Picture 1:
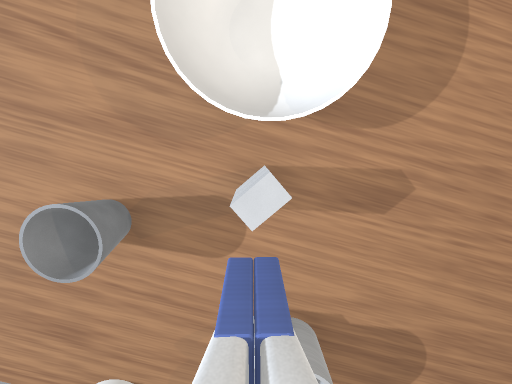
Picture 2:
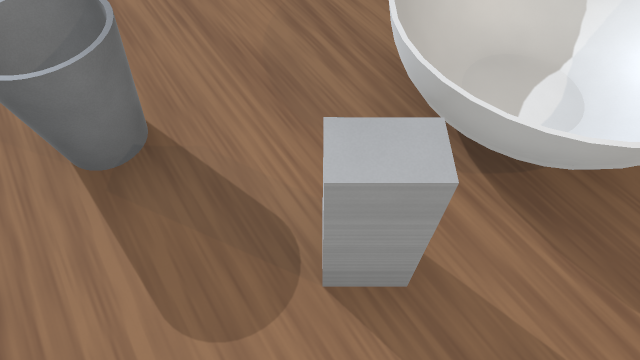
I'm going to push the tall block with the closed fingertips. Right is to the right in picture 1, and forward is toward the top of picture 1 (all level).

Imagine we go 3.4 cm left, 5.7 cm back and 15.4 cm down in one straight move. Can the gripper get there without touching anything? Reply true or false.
true
